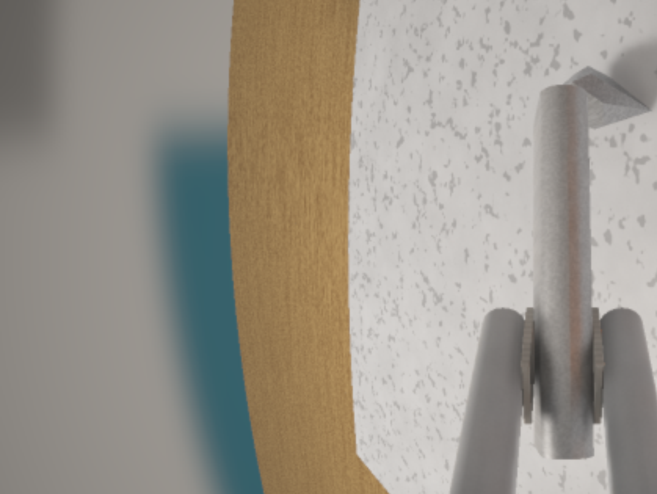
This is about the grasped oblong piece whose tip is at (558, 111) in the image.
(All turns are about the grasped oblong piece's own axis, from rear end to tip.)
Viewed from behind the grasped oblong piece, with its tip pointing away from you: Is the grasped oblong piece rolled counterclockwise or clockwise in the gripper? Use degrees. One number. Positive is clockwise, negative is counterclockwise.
7
